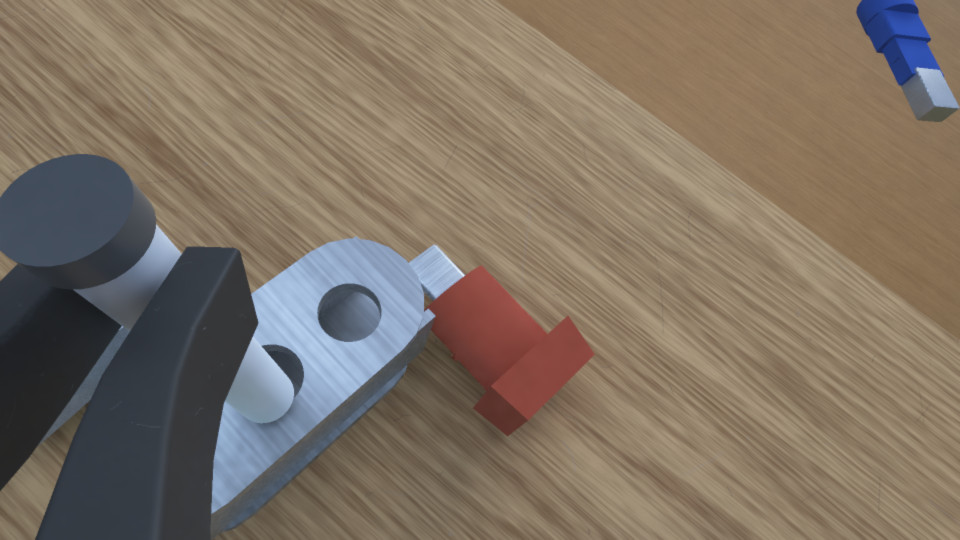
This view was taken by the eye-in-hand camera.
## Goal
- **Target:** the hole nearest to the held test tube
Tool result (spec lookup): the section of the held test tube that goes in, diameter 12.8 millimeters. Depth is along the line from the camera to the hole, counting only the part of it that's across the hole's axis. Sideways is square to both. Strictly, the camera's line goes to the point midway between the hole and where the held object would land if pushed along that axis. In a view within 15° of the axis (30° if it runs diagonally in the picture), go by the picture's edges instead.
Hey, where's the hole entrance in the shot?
[268, 376]

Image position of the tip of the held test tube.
[267, 397]

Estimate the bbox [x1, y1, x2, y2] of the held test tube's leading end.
[243, 374, 292, 421]

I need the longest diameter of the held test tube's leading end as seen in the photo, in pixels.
52 px

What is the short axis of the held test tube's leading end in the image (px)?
44 px

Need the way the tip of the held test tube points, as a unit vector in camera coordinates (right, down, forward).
[-0.03, 0.45, 0.89]

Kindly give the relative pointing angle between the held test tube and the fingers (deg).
65°

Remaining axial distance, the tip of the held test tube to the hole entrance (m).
0.0011 m

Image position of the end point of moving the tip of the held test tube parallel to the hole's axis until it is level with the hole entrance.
[268, 398]

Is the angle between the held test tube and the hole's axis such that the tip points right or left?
right

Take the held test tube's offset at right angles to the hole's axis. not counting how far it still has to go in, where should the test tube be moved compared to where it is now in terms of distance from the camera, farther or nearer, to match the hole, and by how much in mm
farther, 4.9 mm

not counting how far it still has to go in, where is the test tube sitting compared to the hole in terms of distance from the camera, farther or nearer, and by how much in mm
nearer, 4.9 mm

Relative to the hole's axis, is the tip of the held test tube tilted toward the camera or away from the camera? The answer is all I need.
toward
